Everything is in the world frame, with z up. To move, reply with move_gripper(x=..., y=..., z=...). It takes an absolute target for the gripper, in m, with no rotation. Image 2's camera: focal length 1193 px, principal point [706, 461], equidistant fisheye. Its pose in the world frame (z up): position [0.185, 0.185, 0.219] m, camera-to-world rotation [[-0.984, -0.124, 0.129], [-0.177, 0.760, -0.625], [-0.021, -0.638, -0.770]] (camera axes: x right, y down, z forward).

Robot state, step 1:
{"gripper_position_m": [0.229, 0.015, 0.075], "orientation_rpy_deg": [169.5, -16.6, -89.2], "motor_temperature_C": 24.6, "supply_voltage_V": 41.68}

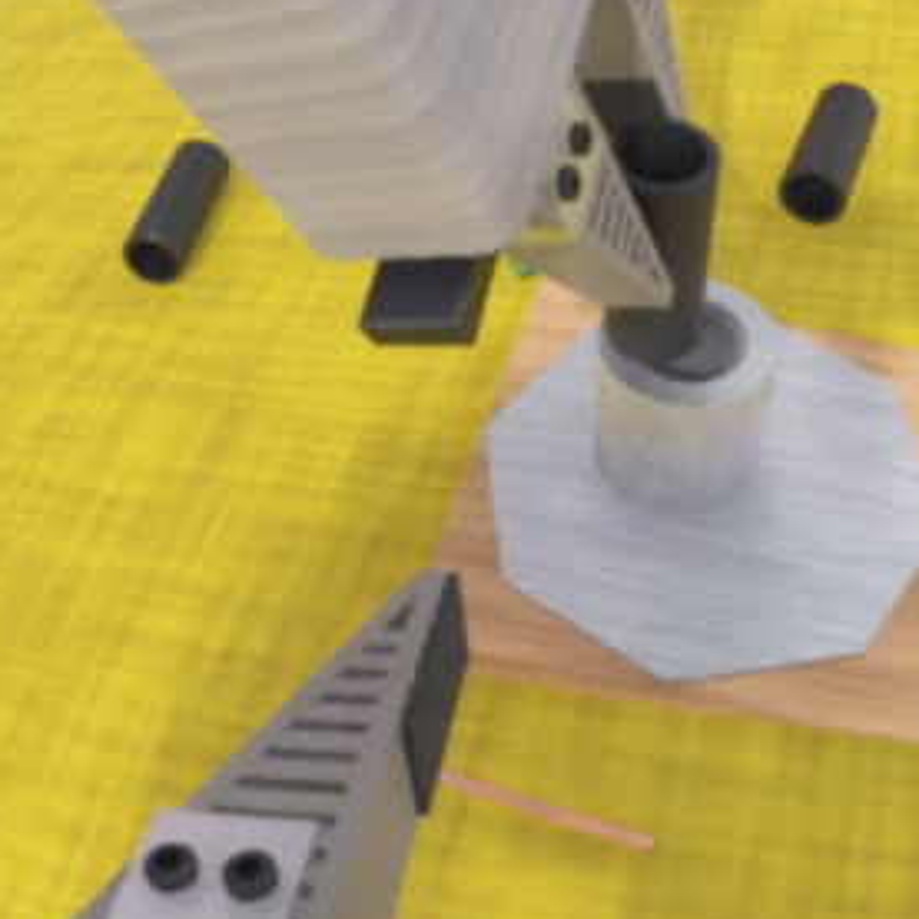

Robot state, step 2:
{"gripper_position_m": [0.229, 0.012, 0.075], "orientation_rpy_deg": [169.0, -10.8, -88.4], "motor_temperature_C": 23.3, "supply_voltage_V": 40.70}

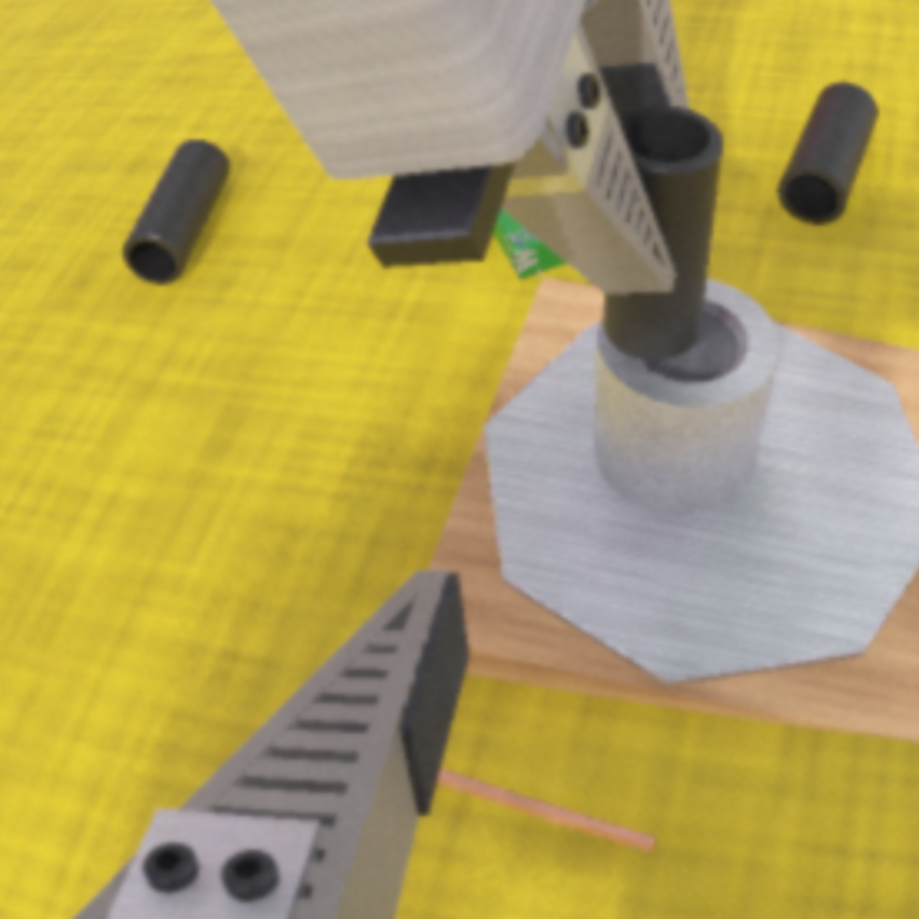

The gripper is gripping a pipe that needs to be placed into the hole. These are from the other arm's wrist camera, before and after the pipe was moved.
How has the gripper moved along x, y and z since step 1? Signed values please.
[0.000, -0.003, 0.000]
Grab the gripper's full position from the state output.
[0.229, 0.012, 0.075]
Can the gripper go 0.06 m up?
move_gripper(x=0.229, y=0.012, z=0.135)
